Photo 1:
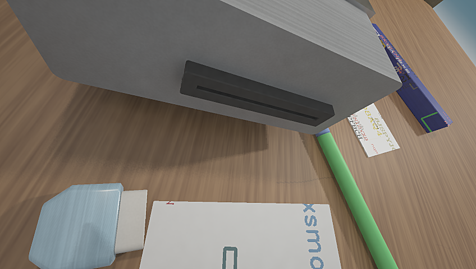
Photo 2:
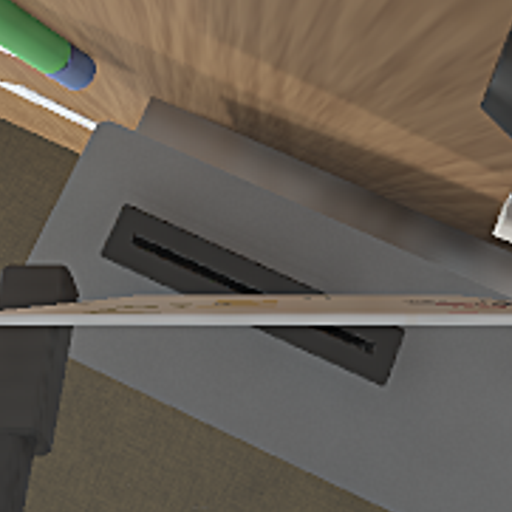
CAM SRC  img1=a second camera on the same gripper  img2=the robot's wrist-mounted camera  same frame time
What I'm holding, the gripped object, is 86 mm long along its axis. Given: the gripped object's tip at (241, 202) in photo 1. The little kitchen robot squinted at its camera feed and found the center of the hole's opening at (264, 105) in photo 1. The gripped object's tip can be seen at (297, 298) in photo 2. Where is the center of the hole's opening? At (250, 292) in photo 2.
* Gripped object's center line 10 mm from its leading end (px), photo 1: (240, 239)
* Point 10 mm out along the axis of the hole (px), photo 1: (266, 127)
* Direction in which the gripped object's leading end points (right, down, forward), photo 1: [0.02, -0.89, 0.45]
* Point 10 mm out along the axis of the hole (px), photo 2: (247, 292)
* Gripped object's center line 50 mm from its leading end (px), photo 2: (302, 306)
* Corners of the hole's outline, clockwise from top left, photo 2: (137, 235), (371, 343), (368, 351), (133, 243)
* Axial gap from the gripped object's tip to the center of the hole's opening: 3.7 cm
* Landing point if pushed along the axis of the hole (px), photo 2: (298, 296)
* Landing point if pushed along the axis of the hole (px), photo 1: (239, 104)

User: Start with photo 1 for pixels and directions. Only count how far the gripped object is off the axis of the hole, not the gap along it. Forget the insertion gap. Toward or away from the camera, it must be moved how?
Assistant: Away from the camera

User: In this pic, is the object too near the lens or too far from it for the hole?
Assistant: Too near

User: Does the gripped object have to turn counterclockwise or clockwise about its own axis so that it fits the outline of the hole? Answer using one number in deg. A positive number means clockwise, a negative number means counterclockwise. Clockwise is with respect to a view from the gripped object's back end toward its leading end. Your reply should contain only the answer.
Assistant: 23

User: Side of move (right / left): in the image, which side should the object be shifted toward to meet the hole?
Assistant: Right

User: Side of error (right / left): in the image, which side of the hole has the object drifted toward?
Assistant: Left

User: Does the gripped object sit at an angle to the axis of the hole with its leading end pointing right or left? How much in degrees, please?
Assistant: Right, 1 degree

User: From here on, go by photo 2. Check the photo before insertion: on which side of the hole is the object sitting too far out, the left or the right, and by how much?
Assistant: The right, 10 mm

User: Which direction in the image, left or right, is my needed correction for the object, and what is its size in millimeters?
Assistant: Left, 10 mm
